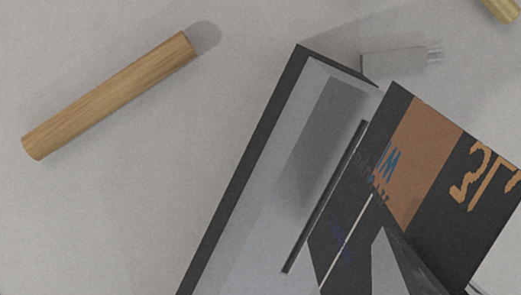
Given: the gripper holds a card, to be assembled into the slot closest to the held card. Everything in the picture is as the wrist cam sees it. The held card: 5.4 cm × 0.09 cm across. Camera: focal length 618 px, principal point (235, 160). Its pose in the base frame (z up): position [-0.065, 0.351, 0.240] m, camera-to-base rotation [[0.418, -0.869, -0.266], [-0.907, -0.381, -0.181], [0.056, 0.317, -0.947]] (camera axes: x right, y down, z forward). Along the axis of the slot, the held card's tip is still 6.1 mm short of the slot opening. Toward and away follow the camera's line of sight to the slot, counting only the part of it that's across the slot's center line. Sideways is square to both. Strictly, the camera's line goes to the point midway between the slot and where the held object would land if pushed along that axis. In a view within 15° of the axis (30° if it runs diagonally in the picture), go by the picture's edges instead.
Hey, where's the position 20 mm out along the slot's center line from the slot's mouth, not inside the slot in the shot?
(337, 227)
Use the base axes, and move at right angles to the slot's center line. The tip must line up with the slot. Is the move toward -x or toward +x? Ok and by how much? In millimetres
15 mm -x
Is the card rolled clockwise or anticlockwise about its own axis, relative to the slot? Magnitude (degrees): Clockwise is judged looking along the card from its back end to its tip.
0 degrees
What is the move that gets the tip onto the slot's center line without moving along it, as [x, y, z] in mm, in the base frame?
[-15.0, -0.7, 0.0]
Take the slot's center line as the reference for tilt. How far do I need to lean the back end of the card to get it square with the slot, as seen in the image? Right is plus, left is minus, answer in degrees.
2°
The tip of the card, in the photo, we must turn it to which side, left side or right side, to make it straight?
left
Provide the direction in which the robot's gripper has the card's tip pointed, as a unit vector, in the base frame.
[0.00, -0.07, -1.00]
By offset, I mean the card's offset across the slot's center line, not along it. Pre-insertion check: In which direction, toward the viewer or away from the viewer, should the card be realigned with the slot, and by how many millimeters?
Away from the viewer, 9 mm
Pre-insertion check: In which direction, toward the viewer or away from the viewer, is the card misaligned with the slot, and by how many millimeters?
Toward the viewer, 9 mm
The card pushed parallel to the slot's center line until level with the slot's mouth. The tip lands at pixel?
(344, 157)
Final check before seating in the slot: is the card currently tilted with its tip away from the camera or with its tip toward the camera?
It is tilted with its tip 3° away from the camera.
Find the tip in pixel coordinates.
(349, 163)
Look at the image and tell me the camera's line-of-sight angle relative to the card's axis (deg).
20
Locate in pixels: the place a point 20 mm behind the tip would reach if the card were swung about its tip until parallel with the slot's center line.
(366, 188)
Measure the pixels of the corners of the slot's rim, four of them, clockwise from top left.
(362, 119), (369, 122), (287, 274), (281, 272)
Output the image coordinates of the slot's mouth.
(323, 200)
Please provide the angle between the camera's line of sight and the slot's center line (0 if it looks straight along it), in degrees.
25
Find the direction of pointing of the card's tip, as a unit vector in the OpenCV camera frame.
[0.00, -0.29, 0.96]
